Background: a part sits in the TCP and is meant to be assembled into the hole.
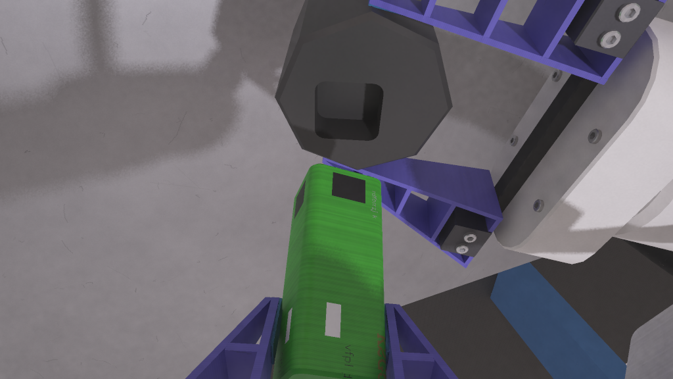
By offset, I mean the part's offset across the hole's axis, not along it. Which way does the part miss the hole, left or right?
left
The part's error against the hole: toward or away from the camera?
Away
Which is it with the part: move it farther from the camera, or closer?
Move it closer to the camera, 7.9 mm.
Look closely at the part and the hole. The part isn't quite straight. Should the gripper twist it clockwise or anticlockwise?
anticlockwise
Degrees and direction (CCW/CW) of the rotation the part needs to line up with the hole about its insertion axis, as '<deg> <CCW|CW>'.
18.3 CCW
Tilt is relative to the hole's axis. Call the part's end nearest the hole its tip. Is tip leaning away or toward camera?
toward
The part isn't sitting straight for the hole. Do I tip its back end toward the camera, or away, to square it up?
Toward
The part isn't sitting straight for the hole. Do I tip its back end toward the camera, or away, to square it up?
Toward
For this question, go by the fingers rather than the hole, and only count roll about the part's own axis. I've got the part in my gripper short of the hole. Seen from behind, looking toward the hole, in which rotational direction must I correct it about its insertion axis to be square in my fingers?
Counter-clockwise
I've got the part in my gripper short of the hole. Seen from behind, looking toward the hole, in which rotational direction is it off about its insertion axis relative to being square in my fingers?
Clockwise
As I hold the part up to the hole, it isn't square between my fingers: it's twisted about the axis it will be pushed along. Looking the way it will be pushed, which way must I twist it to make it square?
Counterclockwise
